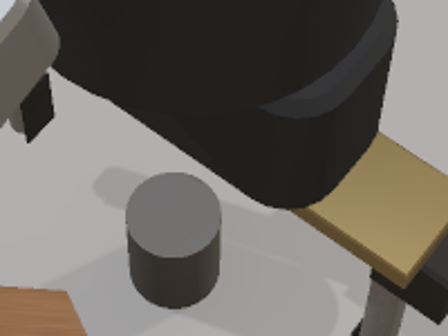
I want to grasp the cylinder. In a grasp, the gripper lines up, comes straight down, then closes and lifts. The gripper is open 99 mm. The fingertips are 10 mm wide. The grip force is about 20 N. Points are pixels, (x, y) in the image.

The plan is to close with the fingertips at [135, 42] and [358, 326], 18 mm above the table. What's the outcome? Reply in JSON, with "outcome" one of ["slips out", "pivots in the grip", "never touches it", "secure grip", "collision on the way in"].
{"outcome": "never touches it"}
